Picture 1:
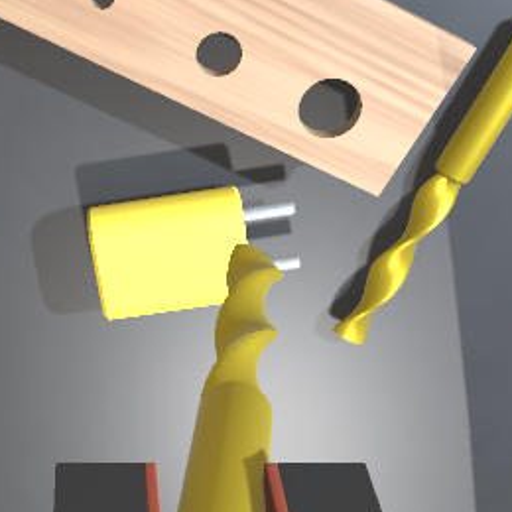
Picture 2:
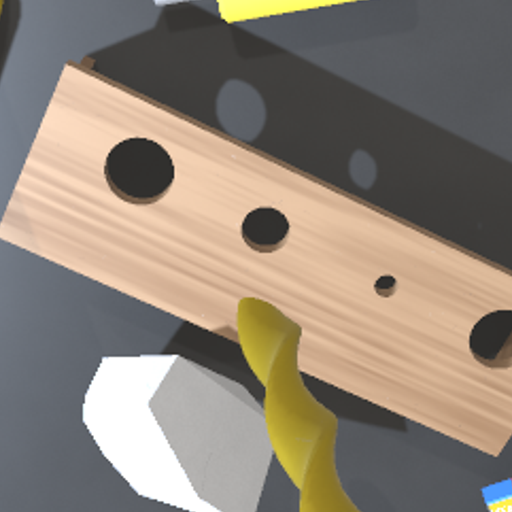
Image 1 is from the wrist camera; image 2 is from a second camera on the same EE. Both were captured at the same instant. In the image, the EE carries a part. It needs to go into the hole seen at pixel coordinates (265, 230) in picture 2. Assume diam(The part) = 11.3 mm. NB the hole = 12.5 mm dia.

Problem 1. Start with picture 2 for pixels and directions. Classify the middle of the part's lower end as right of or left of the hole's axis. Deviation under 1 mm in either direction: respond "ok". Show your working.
Leading end at x=263, y=314, hole at x=265, y=230
Gap along the axis ≈ 89.2 mm
Pushed straight in, it lands at x=267, y=169
Its miss has a component of 0.1 px right
Scale that way ≈ 3.95 px/mm
Offset = 0.1 / 3.95 = 0.0 mm
=> ok

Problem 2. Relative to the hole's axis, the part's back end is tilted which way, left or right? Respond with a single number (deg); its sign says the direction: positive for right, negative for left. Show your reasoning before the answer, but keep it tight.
Leading end at x=263, y=314
50 mm back along its center line: x=322, y=481
If it were straight, that would be at x=259, y=453
The difference has a component of 63.7 px right
At about 6.75 px/mm, that's 63.7 / 6.75 = 9.4 mm
Its back end leans asin(9.4 / 50) = 11° that way, so its leading end points left
=> +11

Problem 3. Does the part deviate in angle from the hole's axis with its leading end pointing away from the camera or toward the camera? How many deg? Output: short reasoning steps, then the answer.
Leading end at x=263, y=314
50 mm back along its center line: x=322, y=481
If it were straight, that would be at x=259, y=453
The difference has a component of 30.4 px away from the camera
At about 5.79 px/mm, that's 30.4 / 5.79 = 5.3 mm
Its back end leans asin(5.3 / 50) = 6° that way, so its leading end points toward the camera
=> Toward, 6 degrees

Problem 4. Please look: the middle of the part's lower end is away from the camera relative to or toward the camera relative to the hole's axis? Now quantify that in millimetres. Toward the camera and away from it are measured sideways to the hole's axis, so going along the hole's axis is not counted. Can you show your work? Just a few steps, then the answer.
Picture 2: leading end at x=263, y=314, hole at x=265, y=230
Picture 1: leading end at x=256, y=262, hole at x=218, y=54
Let g be the gap along the axis, d the offset away from picture 2's camera, and s the offset to the right in picture 2
s ≈ 0.0 mm
In picture 2 it looks 15.4 mm out along the axis: 0.34 g + 0.94 d = 15.4
In picture 1 it looks 42.5 mm out along the axis: 0.32 g - 0.88 d - 0.36 s = 42.5
Solving: g = 89.2 mm, d = -15.9 mm
=> Toward, 15.9 mm
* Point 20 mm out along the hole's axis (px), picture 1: x=226, y=78
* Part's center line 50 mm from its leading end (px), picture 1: x=241, y=372
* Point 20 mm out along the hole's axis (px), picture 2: x=264, y=258
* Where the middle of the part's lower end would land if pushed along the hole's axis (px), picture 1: x=214, y=110

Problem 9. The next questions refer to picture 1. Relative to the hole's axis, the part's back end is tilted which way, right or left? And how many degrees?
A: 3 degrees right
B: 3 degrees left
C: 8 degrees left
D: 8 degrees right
C

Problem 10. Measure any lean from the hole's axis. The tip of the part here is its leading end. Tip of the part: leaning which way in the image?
Right
